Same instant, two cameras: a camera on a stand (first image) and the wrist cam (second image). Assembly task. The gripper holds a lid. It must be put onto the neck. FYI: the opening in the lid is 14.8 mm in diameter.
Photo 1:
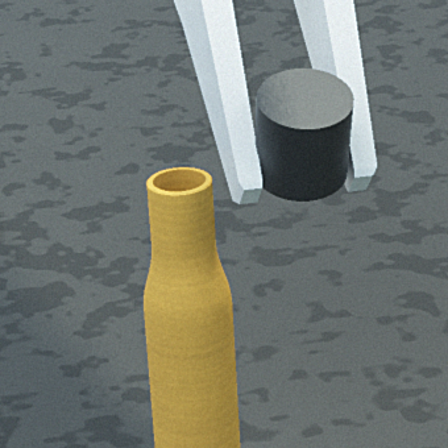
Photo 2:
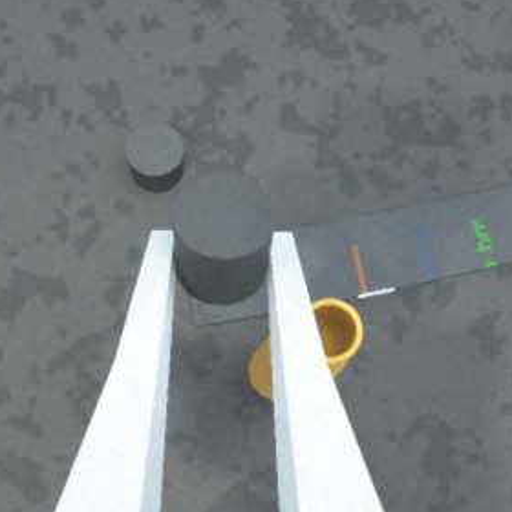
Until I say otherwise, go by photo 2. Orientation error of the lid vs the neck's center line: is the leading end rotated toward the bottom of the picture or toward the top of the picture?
Down
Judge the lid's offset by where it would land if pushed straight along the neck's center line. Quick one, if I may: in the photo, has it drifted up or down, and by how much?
Up, 13 mm
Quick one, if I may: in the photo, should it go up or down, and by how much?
Down, 13 mm
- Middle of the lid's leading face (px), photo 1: (300, 171)
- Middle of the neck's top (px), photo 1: (179, 180)
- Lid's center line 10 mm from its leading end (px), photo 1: (302, 131)
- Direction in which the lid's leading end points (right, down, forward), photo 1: [0.04, 0.71, 0.71]
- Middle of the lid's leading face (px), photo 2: (221, 264)
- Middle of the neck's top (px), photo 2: (330, 330)
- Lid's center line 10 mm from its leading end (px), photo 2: (222, 238)
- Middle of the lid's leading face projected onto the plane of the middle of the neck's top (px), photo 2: (220, 268)
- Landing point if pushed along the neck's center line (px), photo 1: (300, 189)
